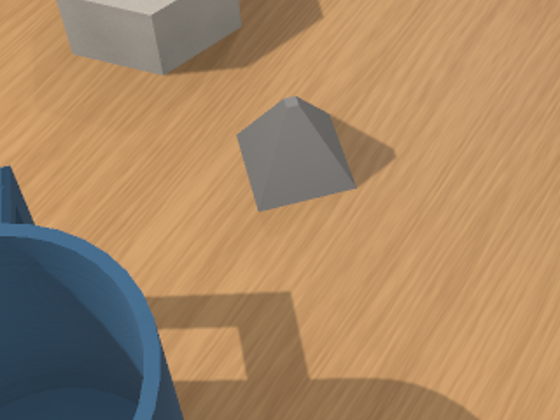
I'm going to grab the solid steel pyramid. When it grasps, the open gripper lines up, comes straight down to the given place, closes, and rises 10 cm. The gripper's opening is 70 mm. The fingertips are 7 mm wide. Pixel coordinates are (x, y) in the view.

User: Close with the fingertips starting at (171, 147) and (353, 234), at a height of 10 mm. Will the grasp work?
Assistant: No
